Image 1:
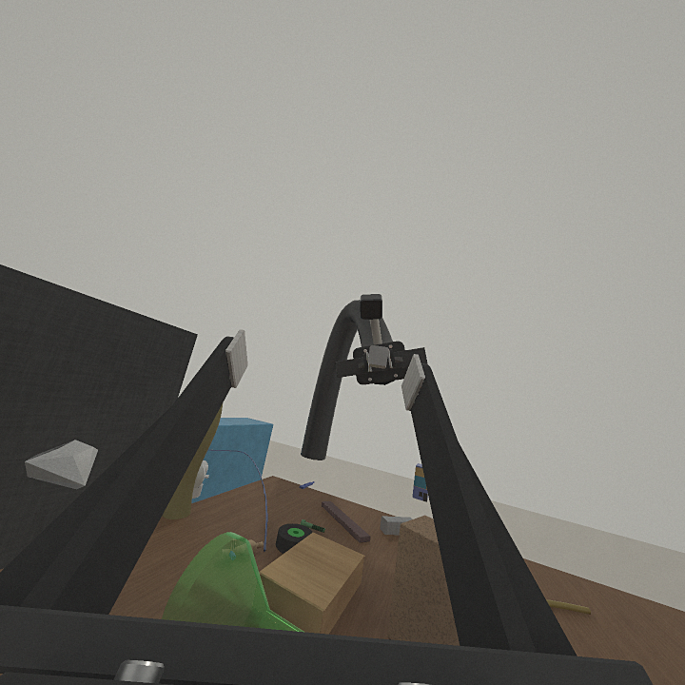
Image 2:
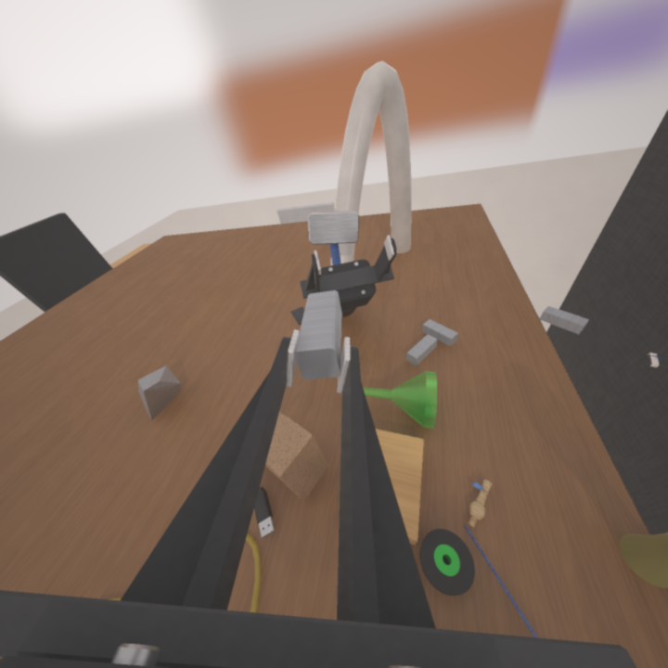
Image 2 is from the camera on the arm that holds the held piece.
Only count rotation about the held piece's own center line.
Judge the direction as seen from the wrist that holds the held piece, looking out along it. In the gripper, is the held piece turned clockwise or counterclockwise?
Counterclockwise
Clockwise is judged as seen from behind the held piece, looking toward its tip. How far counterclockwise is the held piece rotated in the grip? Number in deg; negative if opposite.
18
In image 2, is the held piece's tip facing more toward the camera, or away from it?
Away
